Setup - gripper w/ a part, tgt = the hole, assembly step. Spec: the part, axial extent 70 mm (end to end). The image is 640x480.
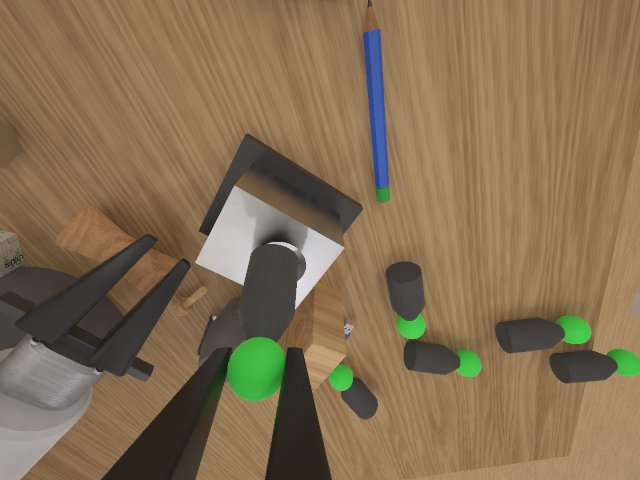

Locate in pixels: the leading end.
[274, 259]

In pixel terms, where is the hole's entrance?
[279, 264]

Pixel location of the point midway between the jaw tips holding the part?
[259, 351]

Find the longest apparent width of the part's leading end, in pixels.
47 px

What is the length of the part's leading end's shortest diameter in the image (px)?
29 px

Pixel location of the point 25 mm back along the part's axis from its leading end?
[268, 298]

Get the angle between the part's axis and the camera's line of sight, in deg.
51 degrees

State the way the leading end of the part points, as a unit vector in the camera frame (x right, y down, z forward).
[0.01, -0.72, 0.69]

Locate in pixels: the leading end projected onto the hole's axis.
[278, 268]

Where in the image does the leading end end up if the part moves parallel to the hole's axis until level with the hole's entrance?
[275, 255]

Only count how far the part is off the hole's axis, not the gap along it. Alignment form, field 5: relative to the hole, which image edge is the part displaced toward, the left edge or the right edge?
Left edge

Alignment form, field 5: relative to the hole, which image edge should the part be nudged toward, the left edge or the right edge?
Right edge

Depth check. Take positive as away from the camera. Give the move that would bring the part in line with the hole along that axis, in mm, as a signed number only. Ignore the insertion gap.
+5.5

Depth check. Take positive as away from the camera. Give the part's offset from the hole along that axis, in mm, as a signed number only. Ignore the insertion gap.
-5.5

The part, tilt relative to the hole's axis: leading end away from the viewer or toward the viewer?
Toward

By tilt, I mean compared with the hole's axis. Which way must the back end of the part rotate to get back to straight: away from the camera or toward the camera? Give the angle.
Toward the camera, 16°

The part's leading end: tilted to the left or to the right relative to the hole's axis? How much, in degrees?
Left, 4 degrees

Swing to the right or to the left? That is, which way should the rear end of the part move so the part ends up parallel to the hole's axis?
Left

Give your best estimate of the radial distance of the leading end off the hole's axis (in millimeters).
6.4 mm
